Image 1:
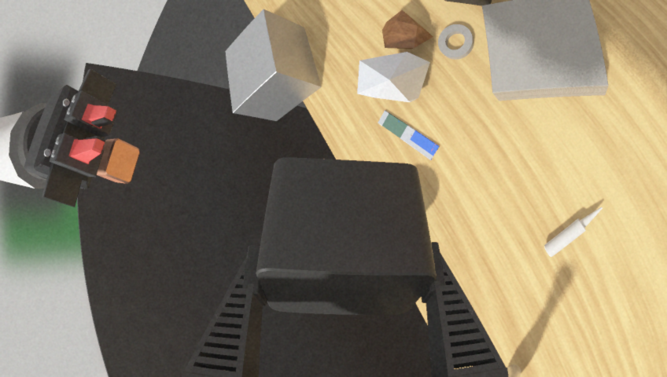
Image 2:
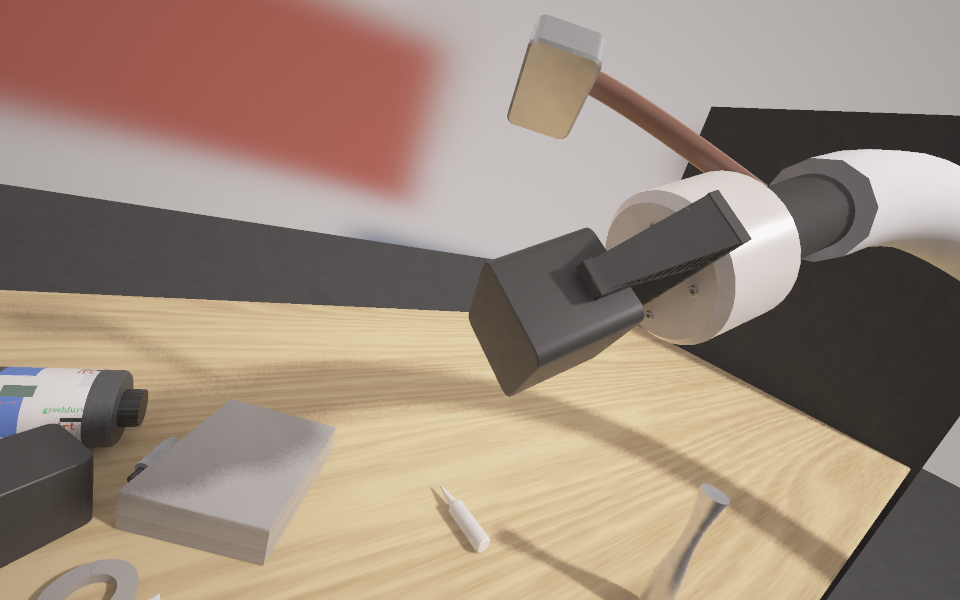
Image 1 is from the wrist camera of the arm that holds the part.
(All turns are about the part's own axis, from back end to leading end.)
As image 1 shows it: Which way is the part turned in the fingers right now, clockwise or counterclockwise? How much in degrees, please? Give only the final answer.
5° clockwise
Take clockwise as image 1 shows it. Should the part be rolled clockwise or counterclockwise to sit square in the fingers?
Counterclockwise
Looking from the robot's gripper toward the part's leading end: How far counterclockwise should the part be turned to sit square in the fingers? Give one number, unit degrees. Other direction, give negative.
+5
